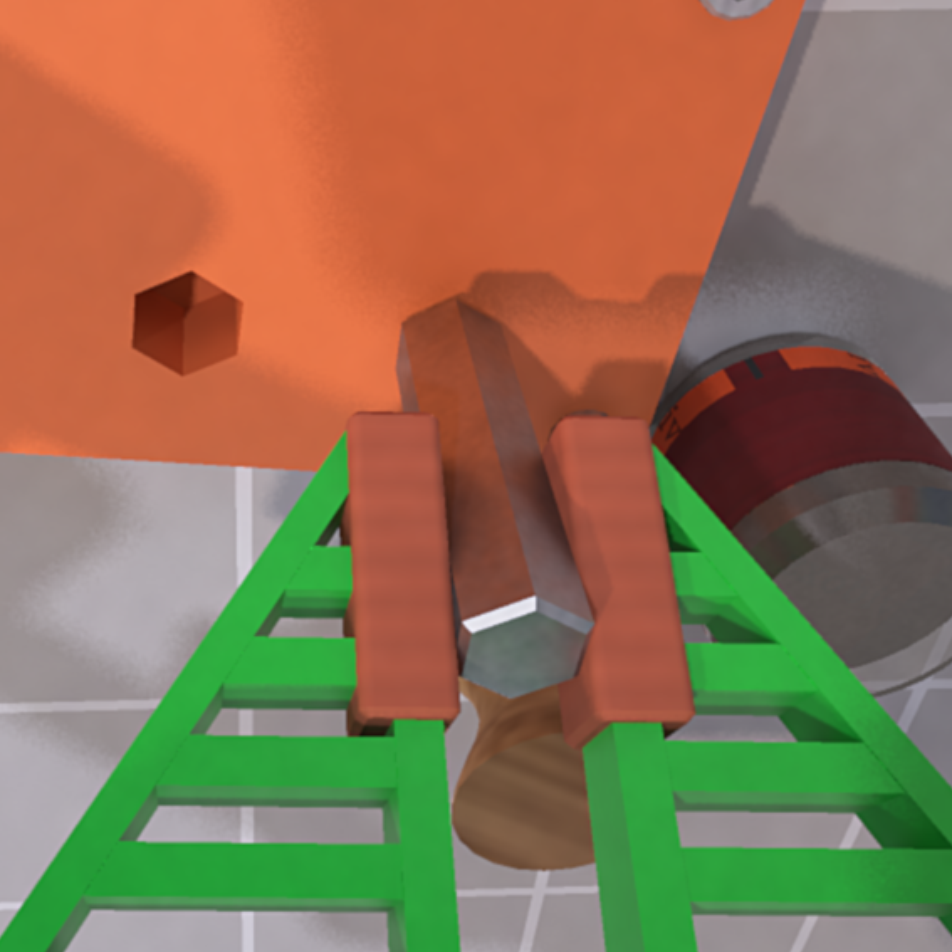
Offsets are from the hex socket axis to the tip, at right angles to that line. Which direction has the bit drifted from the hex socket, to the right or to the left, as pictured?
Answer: It has drifted to the right.
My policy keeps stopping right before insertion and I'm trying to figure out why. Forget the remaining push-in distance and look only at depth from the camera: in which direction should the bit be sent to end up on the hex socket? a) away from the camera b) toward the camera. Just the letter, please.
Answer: b
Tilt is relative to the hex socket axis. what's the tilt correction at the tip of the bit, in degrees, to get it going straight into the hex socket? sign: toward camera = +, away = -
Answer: -1.9°
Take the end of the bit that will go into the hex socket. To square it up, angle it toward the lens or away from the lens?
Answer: Away from the lens
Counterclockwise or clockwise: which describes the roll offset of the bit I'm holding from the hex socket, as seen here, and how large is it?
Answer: Counterclockwise, 3.7°.
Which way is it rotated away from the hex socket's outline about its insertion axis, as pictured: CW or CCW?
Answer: CCW
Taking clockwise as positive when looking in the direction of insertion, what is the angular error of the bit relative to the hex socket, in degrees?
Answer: -3.7°
